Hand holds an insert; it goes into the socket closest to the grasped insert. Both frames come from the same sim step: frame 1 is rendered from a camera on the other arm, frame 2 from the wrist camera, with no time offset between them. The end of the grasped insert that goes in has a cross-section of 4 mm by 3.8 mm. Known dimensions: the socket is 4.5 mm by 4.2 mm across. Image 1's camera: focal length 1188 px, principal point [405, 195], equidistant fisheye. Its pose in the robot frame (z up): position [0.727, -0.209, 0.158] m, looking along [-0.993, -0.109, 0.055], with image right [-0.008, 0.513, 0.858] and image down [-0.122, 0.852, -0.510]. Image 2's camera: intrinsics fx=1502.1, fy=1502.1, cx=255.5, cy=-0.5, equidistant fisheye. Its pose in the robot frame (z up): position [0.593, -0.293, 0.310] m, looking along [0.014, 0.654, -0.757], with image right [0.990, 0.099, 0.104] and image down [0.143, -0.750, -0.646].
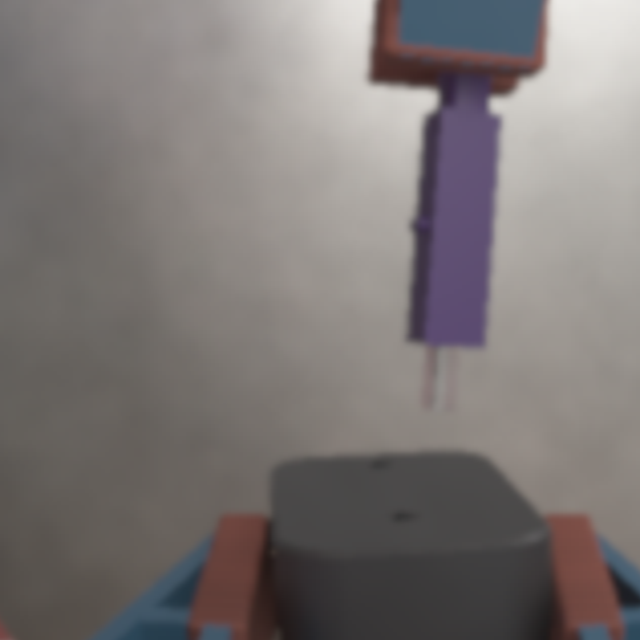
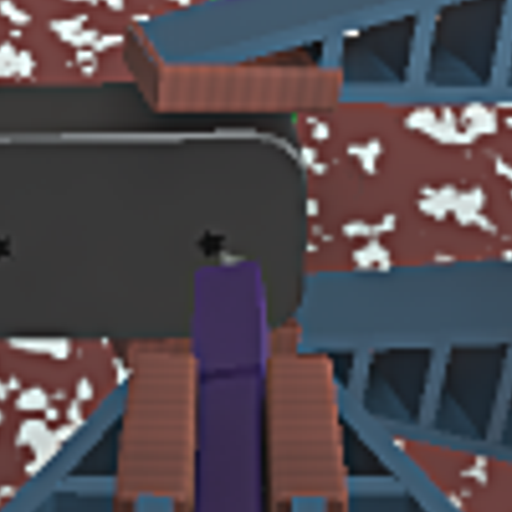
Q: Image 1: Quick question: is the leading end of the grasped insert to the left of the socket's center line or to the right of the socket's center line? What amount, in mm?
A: right, 4 mm
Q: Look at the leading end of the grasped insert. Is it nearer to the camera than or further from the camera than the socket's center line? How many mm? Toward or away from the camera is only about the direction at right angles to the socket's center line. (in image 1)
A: nearer, 1 mm
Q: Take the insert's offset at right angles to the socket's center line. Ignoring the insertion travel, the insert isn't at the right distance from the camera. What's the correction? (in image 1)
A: Move it farther from the camera.
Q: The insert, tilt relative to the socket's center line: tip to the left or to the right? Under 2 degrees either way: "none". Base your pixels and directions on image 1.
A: left
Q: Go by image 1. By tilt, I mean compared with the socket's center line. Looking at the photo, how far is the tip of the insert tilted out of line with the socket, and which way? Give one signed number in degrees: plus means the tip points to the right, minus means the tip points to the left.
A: -6°
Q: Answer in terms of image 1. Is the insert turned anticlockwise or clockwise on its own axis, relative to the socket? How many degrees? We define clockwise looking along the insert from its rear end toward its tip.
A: Unclear from this view: probably between 19 degrees clockwise and 20 degrees anticlockwise. A closer look or another angle would help.
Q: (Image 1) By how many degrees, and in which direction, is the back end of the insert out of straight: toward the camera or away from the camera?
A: 5°, away from the camera
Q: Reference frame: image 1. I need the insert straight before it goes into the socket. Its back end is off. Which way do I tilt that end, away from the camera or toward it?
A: Toward the camera.
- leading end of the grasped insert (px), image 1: [439, 409]
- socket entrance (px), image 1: [402, 516]
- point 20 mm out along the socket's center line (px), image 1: [397, 338]
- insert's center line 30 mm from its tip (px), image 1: [460, 134]
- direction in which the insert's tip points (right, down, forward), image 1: [-0.08, 0.99, -0.09]
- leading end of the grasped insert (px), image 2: [231, 265]
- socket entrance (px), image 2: [210, 244]
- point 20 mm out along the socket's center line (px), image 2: [220, 331]
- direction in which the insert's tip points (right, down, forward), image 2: [-0.01, -0.24, 0.97]
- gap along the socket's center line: 12 mm
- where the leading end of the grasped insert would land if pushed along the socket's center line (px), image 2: [225, 215]
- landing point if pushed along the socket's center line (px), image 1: [442, 518]
